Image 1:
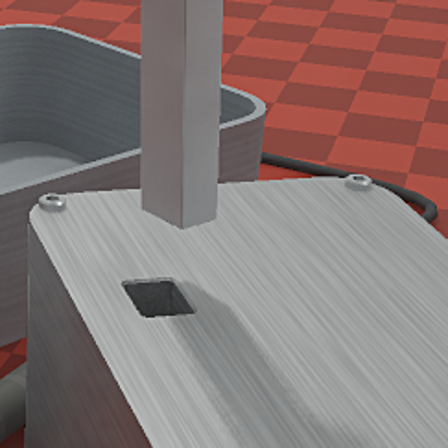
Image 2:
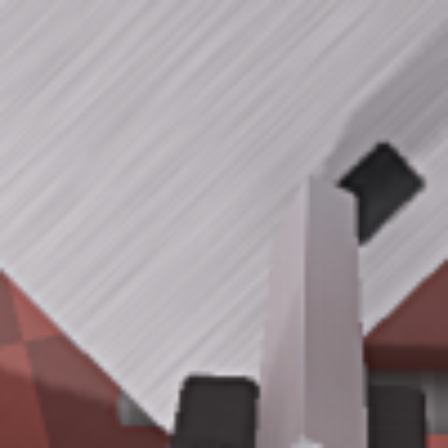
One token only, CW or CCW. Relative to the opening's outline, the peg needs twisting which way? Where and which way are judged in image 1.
CW
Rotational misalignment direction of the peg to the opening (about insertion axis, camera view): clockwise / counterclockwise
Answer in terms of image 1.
counterclockwise
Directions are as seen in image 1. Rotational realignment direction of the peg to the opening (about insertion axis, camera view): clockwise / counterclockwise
clockwise
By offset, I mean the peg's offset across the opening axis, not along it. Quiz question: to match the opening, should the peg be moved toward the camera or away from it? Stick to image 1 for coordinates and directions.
Toward it
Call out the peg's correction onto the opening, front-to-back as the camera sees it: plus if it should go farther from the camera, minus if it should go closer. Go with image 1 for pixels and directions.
-8 mm
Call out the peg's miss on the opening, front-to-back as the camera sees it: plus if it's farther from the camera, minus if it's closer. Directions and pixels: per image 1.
+8 mm
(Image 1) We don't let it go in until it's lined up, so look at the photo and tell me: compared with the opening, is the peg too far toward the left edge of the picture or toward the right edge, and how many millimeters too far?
Toward the right edge, 2 mm
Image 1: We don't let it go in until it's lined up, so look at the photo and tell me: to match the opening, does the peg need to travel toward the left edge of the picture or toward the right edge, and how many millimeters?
Toward the left edge, 2 mm
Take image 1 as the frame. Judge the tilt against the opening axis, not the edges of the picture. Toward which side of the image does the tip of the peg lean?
Right
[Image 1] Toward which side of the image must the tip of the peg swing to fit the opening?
Left
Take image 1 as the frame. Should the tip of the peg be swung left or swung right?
It should be swung left.
